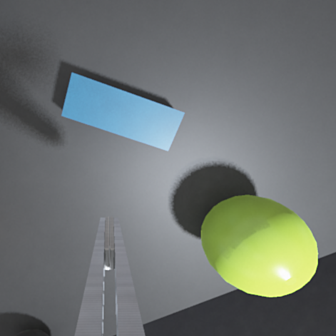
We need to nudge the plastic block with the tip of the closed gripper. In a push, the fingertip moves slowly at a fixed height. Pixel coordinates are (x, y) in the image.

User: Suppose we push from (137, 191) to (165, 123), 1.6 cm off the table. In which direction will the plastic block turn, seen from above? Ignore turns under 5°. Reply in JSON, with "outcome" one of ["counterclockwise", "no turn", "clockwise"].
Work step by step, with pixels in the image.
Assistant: In the image, it goes mostly up.
The center of mass is at (122, 113).
The push's line passes right of the center of mass.
Pushing up, right of the center of mass, turns it counterclockwise.
Answer: {"outcome": "counterclockwise"}
